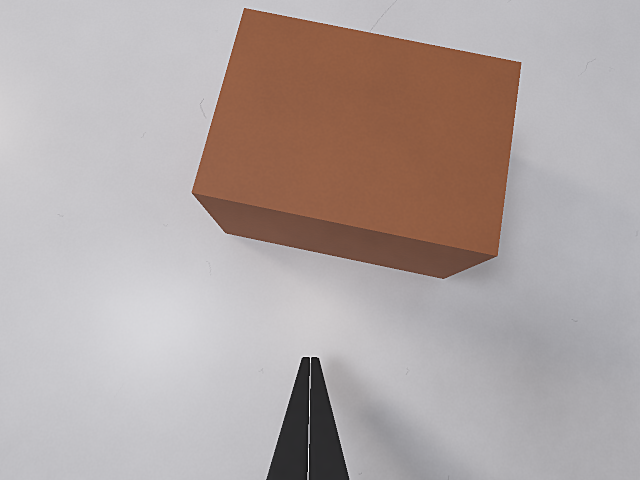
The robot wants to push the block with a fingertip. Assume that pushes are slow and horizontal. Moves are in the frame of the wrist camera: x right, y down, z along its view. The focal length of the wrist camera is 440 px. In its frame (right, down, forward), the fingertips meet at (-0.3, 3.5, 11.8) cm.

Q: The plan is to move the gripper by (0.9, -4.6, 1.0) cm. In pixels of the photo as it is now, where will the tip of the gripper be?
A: (342, 199)

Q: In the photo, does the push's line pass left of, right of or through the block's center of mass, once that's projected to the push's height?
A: Through it

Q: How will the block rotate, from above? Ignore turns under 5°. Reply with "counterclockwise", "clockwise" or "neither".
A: neither

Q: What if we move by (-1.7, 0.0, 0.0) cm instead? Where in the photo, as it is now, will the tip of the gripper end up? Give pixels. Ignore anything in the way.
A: (245, 369)

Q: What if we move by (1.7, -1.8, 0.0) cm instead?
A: (375, 303)

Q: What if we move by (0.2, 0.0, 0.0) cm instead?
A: (319, 369)
